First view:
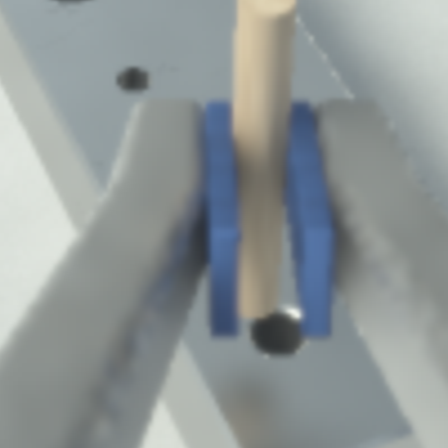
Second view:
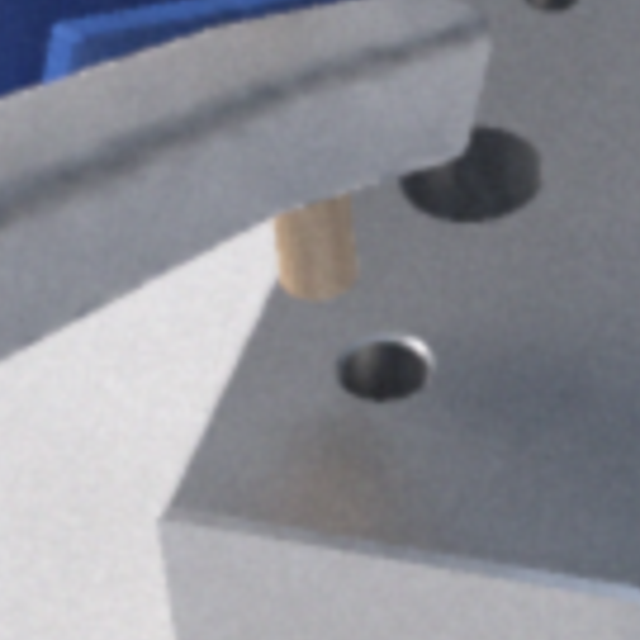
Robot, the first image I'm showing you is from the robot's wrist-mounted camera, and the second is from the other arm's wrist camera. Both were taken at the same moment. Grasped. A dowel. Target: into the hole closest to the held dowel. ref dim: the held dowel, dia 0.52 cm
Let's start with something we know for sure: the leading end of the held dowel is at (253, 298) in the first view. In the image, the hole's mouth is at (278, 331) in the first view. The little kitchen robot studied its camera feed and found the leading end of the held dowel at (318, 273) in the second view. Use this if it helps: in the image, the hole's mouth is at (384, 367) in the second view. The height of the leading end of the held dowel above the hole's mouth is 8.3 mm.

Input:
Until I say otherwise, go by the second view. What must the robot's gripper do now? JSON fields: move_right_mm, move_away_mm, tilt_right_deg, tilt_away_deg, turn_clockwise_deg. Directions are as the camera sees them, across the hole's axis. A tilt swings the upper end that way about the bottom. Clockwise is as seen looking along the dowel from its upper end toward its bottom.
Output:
{"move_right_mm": 3.6, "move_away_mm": -0.6, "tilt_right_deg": 0, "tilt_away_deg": 0, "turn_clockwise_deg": 0}
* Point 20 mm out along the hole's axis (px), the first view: (286, 206)
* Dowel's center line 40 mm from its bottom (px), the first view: (266, 12)
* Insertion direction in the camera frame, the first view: [-0.01, 0.72, 0.69]
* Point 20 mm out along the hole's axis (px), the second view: (360, 135)
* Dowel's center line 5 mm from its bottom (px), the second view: (312, 215)
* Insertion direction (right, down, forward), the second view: [0.01, 0.65, 0.76]
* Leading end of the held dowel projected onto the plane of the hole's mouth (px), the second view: (329, 367)
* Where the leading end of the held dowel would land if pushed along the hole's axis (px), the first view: (251, 348)
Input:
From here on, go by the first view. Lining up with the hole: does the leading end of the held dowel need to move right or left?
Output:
Right
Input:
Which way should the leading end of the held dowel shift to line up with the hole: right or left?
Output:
Right
